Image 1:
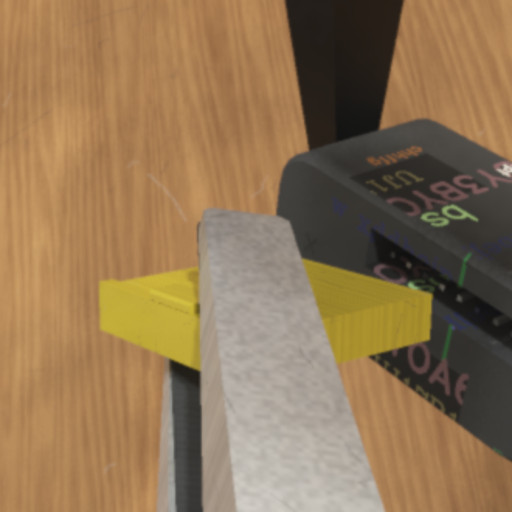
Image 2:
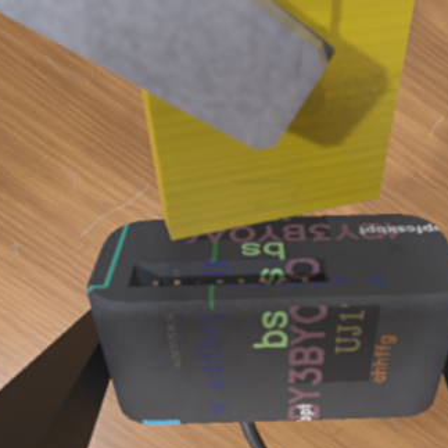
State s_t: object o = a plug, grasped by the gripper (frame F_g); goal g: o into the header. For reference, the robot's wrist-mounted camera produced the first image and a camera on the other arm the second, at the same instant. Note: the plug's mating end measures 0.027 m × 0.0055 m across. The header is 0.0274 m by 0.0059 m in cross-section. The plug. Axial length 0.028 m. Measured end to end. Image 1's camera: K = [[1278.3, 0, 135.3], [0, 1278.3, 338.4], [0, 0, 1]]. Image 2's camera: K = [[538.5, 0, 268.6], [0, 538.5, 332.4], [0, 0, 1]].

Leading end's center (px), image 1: (350, 292)
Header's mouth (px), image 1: (442, 296)
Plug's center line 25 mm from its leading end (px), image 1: (188, 328)
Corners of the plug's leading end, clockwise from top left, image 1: (278, 251), (433, 293), (431, 339), (278, 291)
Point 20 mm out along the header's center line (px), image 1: (319, 343)
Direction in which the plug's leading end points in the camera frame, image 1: [0.82, -0.18, 0.54]
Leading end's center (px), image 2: (272, 207)
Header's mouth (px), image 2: (229, 272)
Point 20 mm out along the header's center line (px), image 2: (219, 127)
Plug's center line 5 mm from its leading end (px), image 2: (273, 172)
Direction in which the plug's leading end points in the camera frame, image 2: [0.00, 0.67, 0.74]
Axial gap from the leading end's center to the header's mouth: 9.9 mm
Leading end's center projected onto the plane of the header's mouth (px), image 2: (273, 272)
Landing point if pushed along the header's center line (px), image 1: (408, 270)
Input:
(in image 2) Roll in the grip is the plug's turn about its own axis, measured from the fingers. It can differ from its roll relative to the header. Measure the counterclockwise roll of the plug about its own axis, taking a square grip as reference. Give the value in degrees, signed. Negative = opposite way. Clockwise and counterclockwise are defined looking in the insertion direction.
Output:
31
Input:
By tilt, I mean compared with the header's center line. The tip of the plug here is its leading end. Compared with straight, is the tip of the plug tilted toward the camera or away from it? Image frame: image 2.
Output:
The tip is tilted 8° away from the camera.
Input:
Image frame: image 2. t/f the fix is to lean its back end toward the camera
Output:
false
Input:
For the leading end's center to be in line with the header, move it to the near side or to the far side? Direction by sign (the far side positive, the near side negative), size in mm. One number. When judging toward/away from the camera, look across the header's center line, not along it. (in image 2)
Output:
0.5
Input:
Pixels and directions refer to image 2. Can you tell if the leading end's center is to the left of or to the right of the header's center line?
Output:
Right
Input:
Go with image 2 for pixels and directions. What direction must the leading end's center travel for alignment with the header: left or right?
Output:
Left
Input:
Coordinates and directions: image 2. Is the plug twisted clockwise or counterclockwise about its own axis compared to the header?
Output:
Counterclockwise
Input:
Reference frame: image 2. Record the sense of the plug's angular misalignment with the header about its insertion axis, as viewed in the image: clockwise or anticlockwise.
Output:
anticlockwise
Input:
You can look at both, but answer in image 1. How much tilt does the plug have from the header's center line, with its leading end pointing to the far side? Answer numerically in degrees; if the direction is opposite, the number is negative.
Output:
5
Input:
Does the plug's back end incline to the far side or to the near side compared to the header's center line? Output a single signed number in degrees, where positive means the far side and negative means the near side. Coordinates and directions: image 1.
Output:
-5
